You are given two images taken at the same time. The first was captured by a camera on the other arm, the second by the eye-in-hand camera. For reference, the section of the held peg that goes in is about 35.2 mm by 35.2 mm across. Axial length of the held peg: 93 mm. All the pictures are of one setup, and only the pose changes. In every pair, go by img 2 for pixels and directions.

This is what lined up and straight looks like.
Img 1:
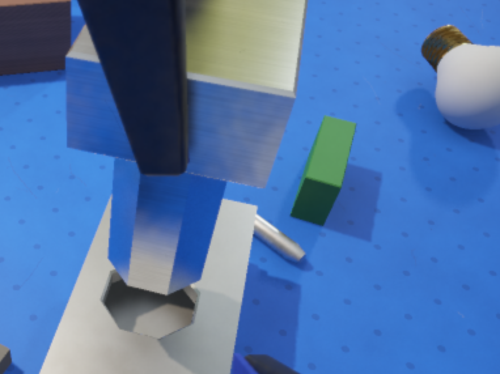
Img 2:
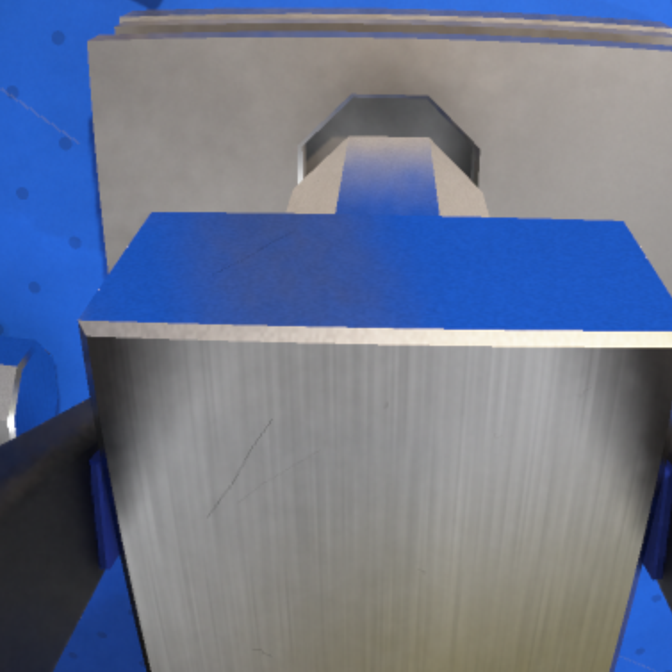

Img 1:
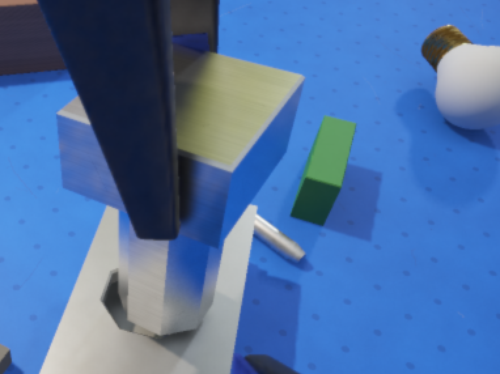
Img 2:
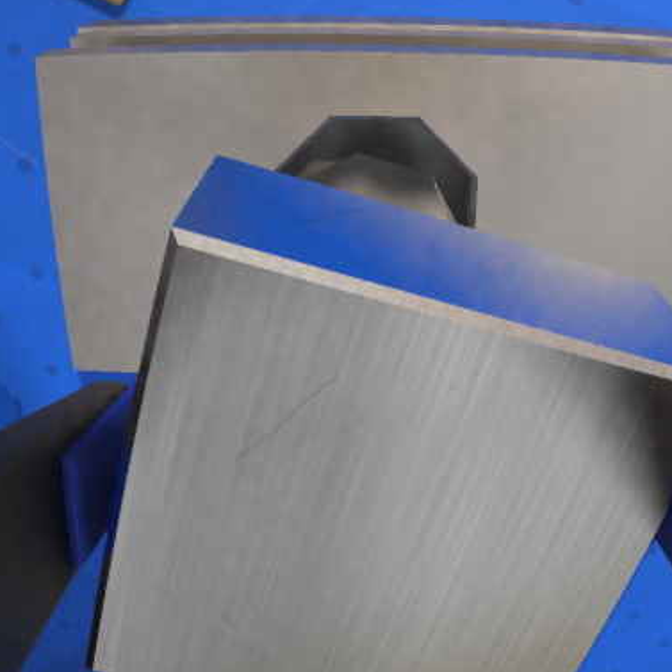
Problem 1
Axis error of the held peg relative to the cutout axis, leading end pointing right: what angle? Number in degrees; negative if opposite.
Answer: -2

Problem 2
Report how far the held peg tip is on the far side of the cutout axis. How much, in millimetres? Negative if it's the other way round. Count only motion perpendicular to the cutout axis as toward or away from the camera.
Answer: 6

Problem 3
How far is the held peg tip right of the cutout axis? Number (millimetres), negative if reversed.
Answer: -1

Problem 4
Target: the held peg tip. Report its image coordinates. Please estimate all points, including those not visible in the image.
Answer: [366, 248]

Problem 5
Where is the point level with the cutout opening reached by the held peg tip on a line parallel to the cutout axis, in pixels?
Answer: [366, 244]

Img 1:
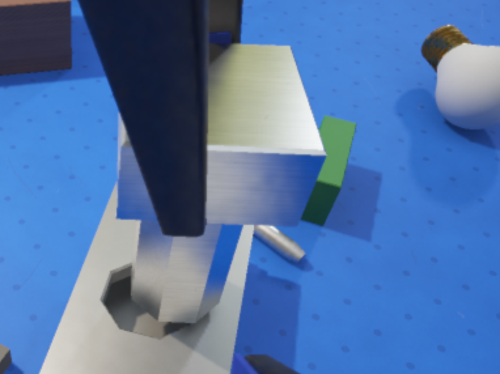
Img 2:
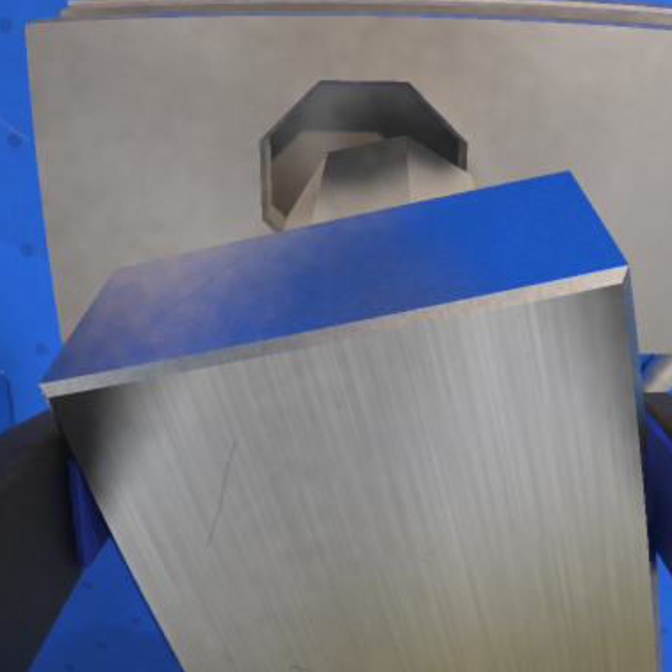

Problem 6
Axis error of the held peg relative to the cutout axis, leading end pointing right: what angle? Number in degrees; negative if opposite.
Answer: 0

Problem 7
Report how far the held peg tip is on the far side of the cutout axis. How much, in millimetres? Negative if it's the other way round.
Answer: 8

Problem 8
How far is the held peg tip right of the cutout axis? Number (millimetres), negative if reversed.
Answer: 5

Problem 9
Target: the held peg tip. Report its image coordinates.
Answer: [387, 229]

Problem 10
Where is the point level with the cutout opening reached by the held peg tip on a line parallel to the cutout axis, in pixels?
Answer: [387, 224]

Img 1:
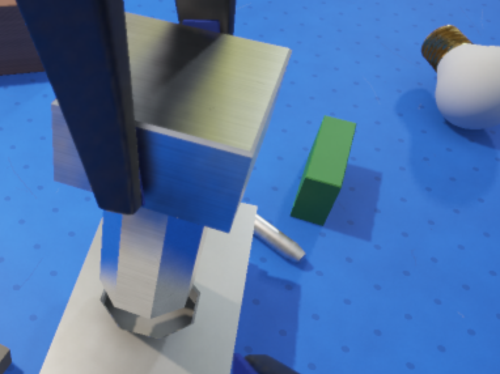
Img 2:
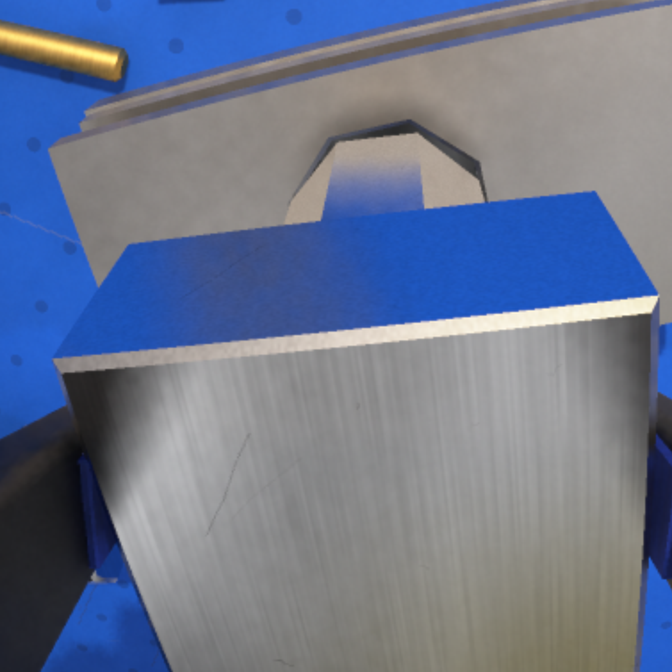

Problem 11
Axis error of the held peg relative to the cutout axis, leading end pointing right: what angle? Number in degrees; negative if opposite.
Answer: 0

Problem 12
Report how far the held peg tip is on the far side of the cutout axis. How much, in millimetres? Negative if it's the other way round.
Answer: -2

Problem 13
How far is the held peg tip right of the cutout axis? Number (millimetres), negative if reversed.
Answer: -1

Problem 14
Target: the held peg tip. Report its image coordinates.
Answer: [389, 224]

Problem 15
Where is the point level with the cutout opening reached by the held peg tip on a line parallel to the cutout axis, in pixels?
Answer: [389, 208]

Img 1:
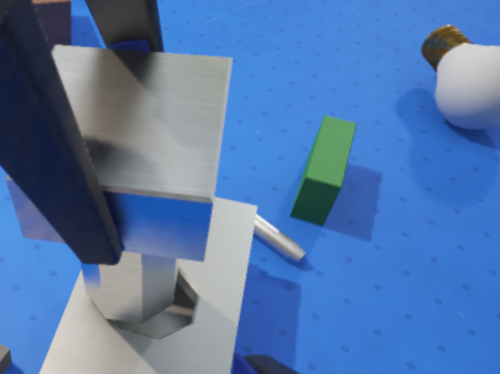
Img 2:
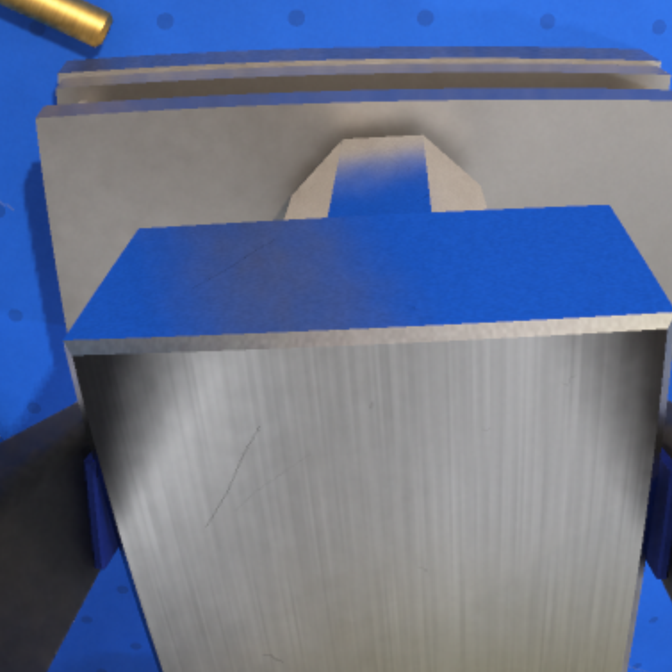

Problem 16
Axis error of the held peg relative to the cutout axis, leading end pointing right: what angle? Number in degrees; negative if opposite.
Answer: 8

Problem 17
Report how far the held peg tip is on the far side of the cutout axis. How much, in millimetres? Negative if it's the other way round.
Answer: -8

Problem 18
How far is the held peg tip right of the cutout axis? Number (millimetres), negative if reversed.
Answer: 3

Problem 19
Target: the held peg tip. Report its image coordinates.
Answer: [388, 224]

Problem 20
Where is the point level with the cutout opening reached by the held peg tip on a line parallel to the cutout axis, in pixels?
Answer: [384, 215]
